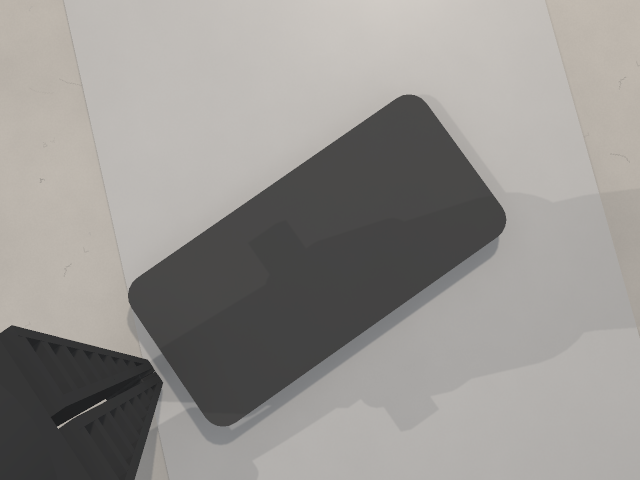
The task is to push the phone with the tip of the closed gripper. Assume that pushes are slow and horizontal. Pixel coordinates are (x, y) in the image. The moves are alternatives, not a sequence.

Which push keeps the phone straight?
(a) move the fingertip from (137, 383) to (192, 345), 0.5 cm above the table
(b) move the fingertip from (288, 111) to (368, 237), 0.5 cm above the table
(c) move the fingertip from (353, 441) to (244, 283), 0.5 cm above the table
(a)

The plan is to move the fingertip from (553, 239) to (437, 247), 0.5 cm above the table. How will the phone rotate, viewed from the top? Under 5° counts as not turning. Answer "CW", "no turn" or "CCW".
CCW

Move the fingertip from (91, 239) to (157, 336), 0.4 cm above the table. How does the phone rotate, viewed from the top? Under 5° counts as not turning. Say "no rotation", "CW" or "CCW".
CCW
